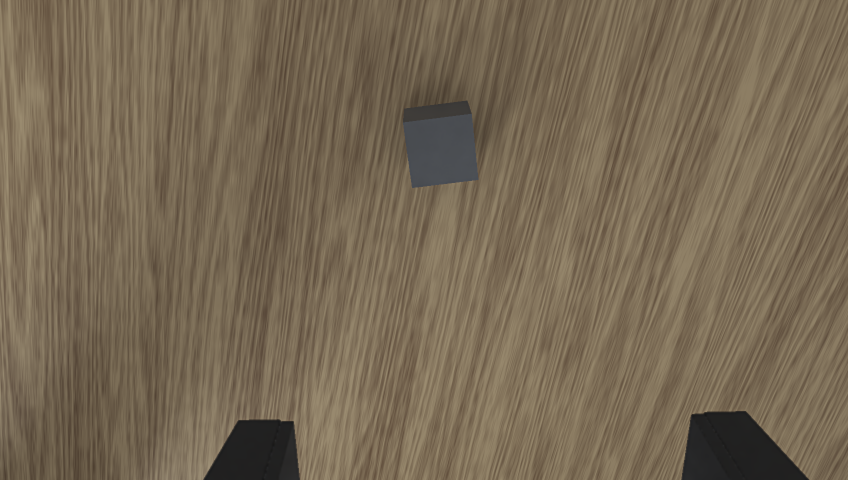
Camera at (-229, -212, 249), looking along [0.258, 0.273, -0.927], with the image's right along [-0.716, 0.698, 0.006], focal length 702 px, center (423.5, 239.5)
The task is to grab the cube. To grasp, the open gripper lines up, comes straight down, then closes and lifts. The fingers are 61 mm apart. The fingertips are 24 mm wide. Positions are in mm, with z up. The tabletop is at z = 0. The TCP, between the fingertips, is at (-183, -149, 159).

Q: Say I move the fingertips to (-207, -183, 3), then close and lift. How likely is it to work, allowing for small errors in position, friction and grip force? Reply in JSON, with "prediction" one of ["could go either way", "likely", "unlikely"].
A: {"prediction": "unlikely"}

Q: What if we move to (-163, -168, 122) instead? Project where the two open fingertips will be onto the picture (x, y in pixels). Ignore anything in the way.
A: (193, 358) and (484, 353)

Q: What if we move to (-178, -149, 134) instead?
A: (304, 402) and (615, 397)

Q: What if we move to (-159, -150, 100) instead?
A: (267, 365) and (514, 360)
